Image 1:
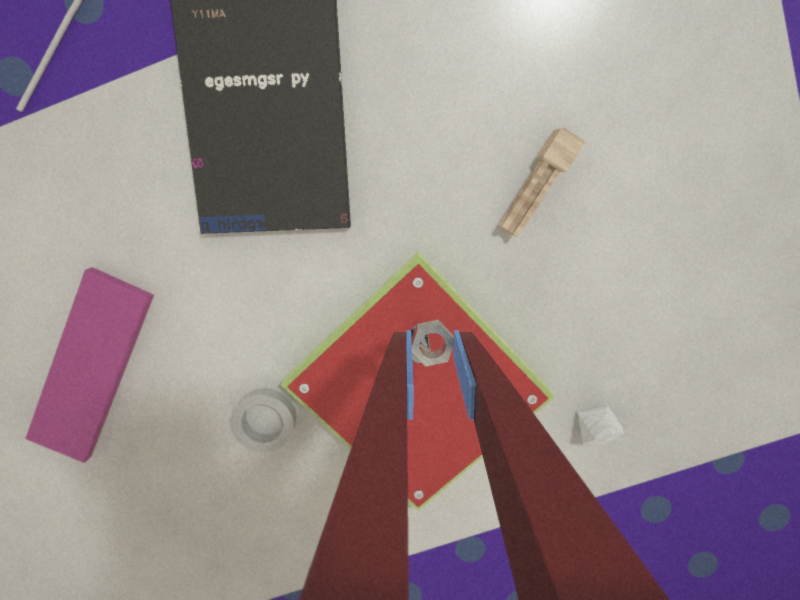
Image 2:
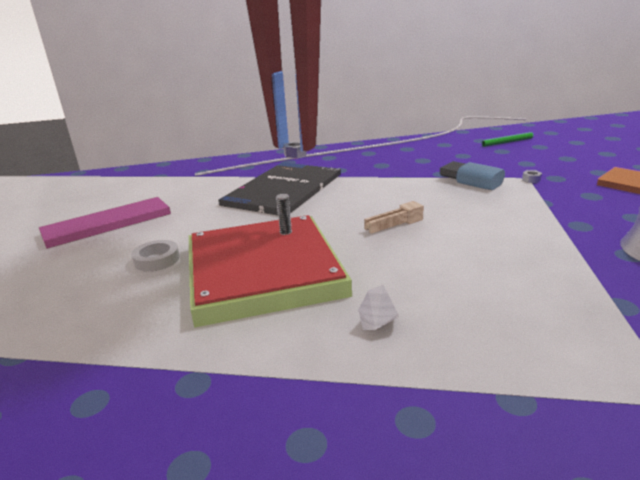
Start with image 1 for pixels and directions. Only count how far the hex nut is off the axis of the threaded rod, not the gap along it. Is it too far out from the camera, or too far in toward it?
Too far in toward the camera, 13 mm.

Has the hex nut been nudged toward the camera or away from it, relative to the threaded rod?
Toward it

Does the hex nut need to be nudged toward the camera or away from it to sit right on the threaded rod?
Away from it

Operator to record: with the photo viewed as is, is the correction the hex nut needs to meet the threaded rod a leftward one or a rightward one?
Leftward

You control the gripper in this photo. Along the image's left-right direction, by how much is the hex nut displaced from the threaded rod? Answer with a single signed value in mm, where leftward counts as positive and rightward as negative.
-4 mm

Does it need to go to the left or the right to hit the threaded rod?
left
